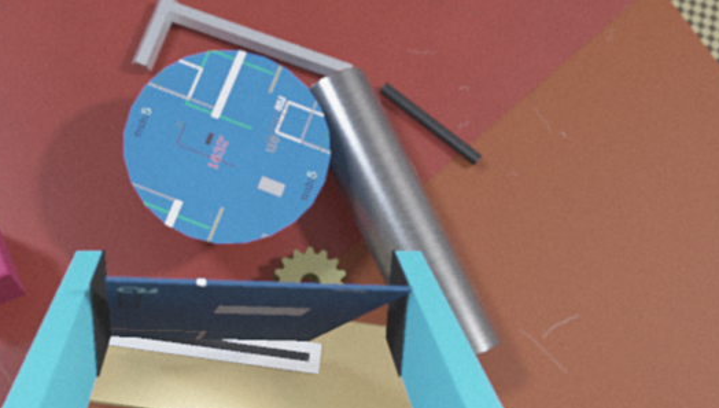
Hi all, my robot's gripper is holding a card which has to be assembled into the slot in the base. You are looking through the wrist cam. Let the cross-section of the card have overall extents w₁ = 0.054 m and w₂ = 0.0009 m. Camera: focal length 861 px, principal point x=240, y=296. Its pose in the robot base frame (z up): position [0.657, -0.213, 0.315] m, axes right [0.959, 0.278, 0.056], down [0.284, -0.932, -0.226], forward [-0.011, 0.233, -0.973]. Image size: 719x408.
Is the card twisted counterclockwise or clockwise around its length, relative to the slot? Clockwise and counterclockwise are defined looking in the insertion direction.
counterclockwise
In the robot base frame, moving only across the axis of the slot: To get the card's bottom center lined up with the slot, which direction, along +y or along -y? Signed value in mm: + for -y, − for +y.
-0.9
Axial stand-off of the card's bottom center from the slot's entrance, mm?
Hard to tell when looking along the axis: probably 7 to 33 mm. A side view would help.
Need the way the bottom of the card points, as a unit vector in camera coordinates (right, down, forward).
[-0.14, 0.16, 0.98]
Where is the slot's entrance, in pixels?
x=213, y=343
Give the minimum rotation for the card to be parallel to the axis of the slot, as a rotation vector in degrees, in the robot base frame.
[-2, -6, 0]
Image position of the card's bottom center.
x=210, y=338
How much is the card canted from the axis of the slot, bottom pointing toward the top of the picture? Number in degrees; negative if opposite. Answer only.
4
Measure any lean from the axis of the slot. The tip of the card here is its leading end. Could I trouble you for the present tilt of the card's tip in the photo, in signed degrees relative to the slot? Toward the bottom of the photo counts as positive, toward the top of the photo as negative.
-4°
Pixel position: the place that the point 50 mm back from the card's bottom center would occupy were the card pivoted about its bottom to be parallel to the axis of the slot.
x=216, y=296
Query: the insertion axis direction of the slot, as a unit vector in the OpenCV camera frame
[-0.06, 0.23, 0.97]
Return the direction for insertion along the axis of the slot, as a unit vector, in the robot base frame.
[0.00, 0.00, -1.00]
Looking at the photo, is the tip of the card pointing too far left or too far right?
It's pointing too far left.
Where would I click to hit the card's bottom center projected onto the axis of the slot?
x=214, y=335
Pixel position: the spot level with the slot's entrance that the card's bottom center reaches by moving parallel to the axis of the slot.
x=209, y=346
